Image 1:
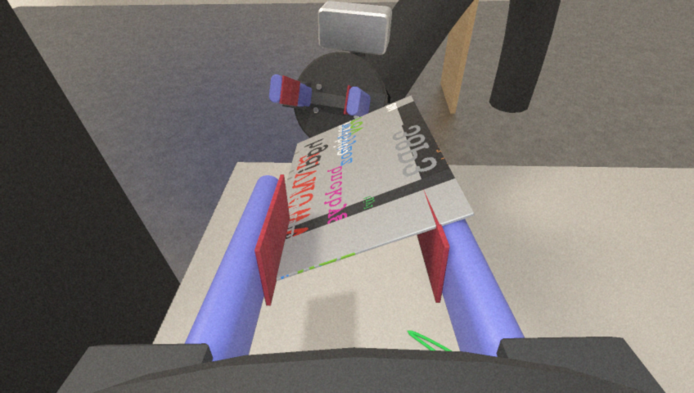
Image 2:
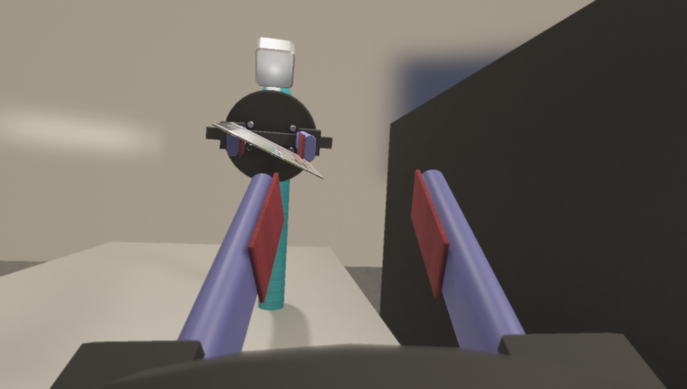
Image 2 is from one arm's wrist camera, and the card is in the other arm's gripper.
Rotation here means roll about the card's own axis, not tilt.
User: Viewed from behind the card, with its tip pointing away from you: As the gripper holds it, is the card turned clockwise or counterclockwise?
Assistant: Counterclockwise

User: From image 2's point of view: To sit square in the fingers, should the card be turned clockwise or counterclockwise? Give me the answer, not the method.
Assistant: Counterclockwise
